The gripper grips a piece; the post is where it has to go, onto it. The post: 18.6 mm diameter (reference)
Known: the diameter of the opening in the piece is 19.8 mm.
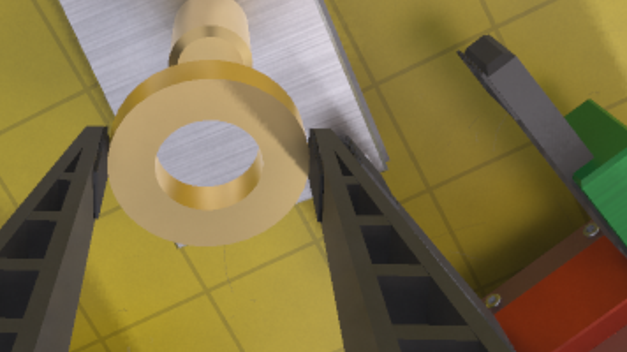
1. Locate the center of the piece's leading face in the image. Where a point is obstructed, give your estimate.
[207, 144]

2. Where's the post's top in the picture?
[210, 68]

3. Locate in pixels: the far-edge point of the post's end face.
[210, 99]

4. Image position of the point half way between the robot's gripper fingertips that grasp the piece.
[208, 149]

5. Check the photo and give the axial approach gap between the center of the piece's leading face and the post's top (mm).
26 mm

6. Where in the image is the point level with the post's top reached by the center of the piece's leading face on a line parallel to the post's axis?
[207, 90]

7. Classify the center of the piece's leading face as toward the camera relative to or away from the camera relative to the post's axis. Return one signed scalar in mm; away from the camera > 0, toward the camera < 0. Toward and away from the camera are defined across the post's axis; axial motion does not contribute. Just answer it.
5

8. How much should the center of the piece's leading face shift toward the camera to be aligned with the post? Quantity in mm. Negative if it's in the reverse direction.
5

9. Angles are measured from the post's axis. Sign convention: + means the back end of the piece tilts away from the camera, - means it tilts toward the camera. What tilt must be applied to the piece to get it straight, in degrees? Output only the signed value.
-9

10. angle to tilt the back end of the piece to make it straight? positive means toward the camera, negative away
+9°
